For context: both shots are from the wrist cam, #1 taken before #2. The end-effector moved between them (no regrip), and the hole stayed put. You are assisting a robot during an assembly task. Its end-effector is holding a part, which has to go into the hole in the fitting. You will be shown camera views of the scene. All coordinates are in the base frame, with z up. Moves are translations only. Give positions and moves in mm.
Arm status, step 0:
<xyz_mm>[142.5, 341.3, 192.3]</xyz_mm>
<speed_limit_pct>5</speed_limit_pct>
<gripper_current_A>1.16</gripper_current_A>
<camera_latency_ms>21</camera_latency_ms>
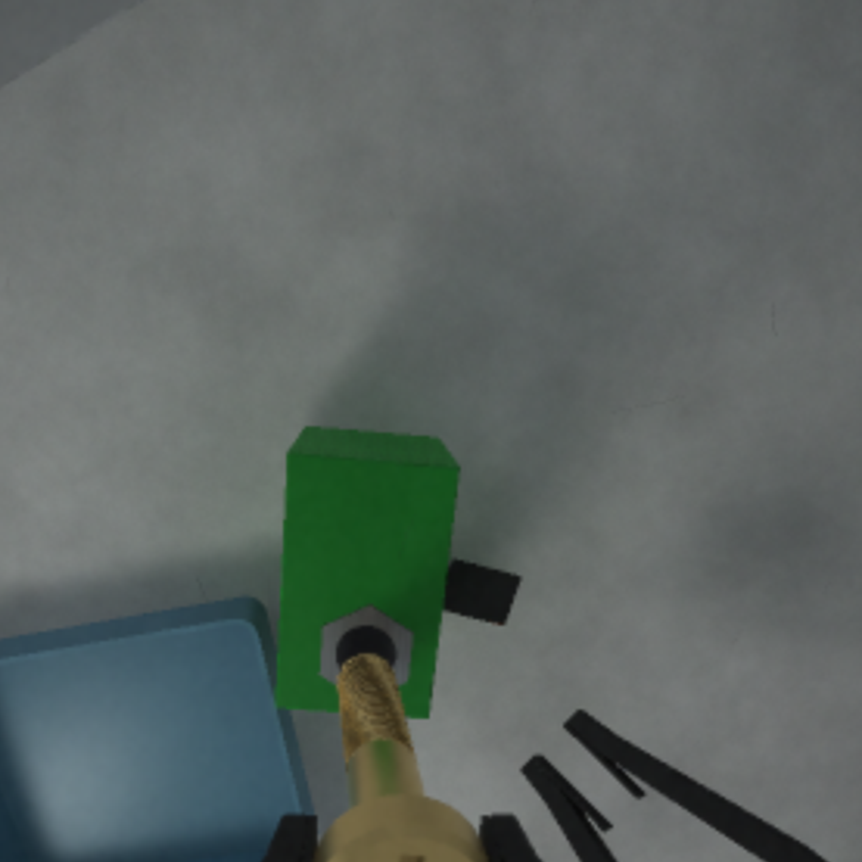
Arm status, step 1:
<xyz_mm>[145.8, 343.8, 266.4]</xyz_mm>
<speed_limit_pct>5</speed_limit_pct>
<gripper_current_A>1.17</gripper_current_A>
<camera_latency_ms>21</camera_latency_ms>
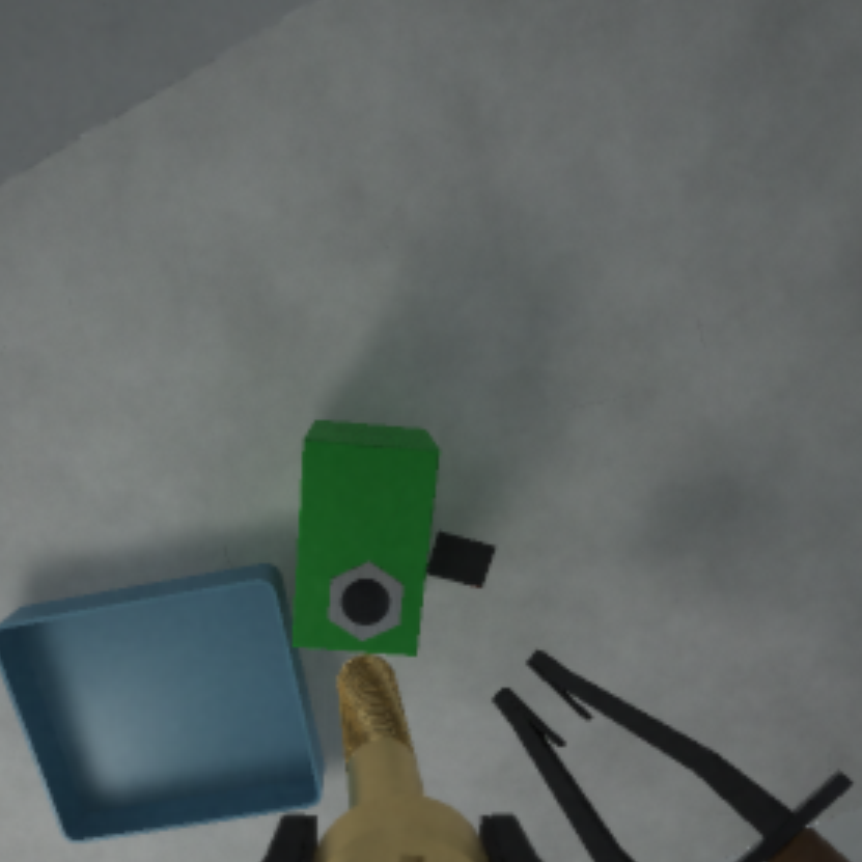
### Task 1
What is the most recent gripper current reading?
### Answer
1.17 A
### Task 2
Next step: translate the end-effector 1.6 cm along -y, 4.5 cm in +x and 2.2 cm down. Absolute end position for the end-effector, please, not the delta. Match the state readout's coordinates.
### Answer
[190.8, 327.8, 244.4]
